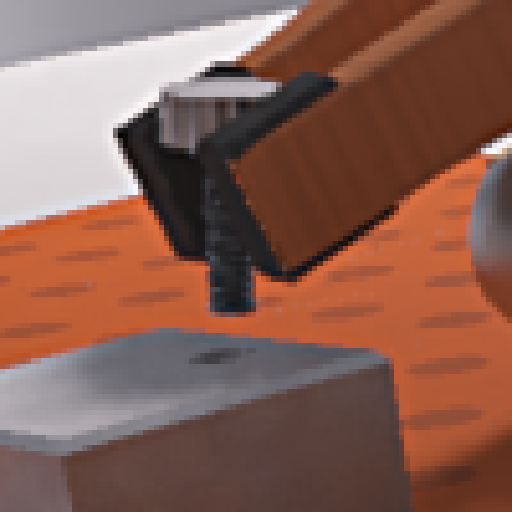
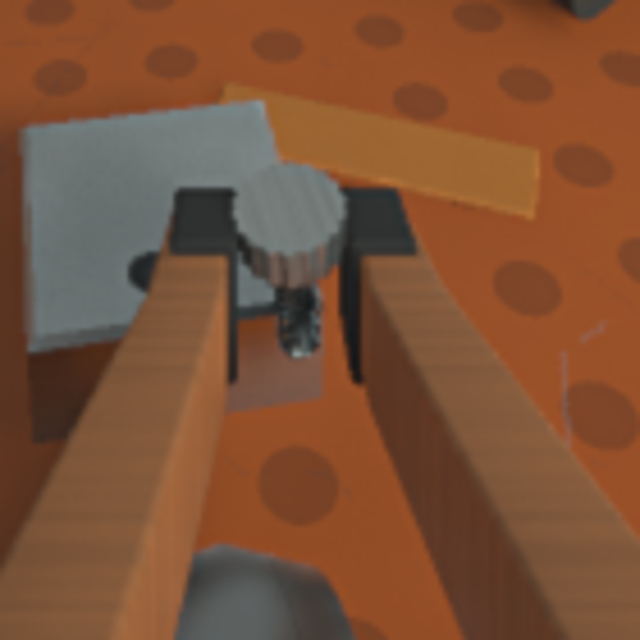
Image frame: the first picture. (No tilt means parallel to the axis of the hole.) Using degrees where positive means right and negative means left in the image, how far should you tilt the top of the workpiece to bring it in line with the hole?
-7°
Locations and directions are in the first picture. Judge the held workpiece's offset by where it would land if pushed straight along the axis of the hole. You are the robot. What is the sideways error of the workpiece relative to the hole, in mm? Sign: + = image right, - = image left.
+1.9 mm
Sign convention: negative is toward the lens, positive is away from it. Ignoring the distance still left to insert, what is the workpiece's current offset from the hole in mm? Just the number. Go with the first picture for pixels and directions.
23.7
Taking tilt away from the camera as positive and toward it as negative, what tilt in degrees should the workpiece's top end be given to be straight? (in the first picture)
+3°
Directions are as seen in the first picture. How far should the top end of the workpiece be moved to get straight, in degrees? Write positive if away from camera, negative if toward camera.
+3°
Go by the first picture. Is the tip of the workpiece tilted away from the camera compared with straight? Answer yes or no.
yes
